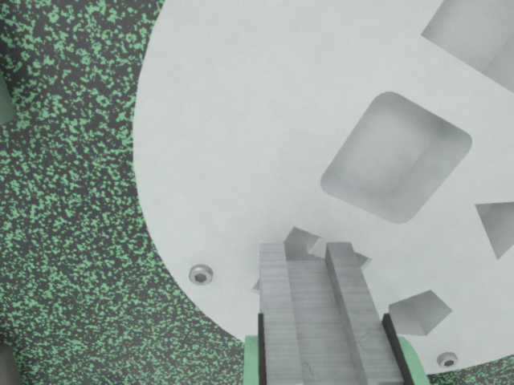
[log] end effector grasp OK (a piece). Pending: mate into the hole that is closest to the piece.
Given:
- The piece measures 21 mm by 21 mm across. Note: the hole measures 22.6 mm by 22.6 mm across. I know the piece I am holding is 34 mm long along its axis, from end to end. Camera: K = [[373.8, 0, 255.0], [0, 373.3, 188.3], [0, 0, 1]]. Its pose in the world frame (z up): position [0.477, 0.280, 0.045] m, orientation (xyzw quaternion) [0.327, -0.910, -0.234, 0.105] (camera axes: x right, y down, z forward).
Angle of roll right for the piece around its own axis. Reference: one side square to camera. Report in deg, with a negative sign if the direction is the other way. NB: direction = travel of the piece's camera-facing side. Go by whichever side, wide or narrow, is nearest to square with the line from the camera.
11
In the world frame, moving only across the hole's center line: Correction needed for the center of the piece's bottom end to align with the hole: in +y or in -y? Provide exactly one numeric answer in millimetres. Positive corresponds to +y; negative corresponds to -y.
2.0
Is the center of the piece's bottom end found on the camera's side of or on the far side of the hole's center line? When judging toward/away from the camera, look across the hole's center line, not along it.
camera's side
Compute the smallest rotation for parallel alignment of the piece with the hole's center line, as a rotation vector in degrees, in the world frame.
[2, 0, 0]
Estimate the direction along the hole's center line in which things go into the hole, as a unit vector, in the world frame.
[0.00, 0.00, -1.00]
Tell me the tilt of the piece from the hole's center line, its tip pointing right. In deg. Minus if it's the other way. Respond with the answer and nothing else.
1
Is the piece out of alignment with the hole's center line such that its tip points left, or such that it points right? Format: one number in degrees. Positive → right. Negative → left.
1
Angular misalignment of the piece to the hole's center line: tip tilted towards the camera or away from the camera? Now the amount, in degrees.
1° towards
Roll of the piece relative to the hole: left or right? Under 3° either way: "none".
left
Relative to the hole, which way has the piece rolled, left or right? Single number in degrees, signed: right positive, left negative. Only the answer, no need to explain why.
-27
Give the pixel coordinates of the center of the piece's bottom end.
(302, 276)
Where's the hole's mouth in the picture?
(310, 275)
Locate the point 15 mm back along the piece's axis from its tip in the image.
(311, 327)
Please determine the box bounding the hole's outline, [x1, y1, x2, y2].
[255, 232, 366, 312]
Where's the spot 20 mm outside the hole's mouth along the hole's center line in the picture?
(325, 338)
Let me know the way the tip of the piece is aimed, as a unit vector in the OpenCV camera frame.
[-0.02, -0.52, 0.86]
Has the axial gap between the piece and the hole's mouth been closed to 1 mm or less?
no
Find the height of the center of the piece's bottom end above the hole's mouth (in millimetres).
6.0
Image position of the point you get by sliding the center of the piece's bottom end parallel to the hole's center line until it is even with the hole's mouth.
(298, 259)
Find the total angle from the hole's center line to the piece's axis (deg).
2
